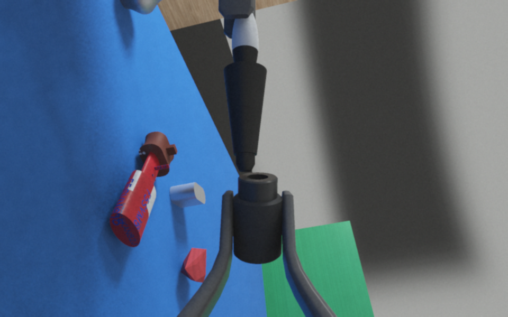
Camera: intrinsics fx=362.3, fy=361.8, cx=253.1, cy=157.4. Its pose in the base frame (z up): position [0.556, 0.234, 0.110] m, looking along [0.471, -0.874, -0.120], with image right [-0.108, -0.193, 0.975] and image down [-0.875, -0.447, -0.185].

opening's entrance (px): [257, 176]
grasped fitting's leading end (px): [245, 170]
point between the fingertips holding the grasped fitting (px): [238, 27]
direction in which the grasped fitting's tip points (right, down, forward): [0.01, 0.98, -0.22]
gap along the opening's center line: 2 mm
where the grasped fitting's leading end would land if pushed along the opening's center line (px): [245, 176]

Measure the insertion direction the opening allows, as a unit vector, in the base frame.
[-0.76, -0.61, -0.21]

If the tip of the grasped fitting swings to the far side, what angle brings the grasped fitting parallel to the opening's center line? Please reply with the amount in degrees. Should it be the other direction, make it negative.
24

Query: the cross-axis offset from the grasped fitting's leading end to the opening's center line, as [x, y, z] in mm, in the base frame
[-0.4, -0.6, 3.5]

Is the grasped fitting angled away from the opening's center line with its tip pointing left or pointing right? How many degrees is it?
0°

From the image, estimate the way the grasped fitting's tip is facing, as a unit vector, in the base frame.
[-0.96, -0.25, -0.15]

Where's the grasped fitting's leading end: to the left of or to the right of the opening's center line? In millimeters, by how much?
4 mm left

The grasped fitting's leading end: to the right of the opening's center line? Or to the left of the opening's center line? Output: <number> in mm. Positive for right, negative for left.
-4
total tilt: 24°
